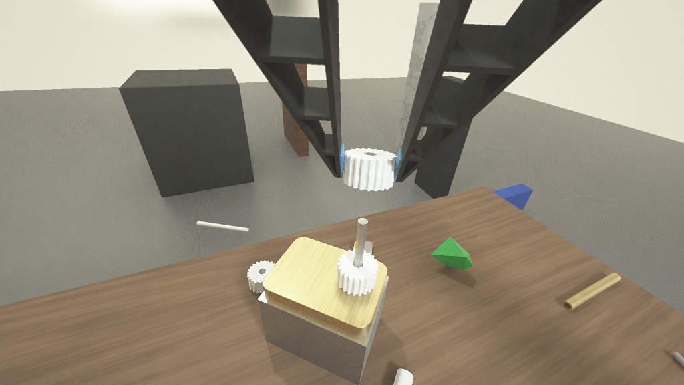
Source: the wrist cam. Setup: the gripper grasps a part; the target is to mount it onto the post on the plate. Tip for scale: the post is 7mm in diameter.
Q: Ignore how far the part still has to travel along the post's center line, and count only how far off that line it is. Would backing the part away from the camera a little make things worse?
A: Yes
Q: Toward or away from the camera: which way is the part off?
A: Away from the camera
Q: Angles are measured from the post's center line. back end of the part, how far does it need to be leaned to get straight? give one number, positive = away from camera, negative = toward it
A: -13°
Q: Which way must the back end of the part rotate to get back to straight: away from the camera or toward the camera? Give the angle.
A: Toward the camera, 13°
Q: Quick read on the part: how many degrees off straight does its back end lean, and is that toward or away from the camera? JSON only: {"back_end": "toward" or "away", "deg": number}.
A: {"back_end": "away", "deg": 13}
